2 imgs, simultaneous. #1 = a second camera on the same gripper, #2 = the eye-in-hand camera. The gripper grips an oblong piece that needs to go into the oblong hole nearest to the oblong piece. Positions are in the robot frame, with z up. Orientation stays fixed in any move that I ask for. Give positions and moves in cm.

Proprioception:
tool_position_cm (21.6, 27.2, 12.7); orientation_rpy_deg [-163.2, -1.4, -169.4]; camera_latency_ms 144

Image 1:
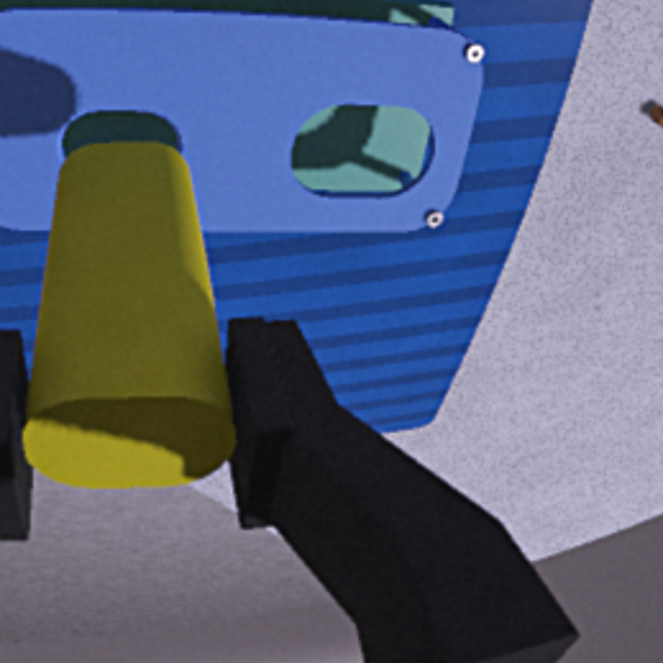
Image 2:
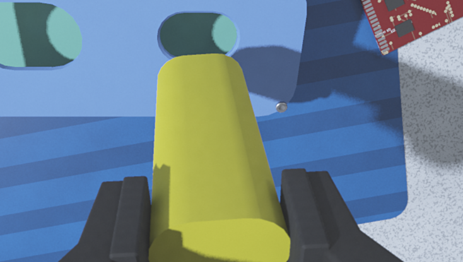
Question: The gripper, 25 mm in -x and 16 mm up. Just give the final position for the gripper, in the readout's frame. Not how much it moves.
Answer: (19.1, 27.2, 14.3)
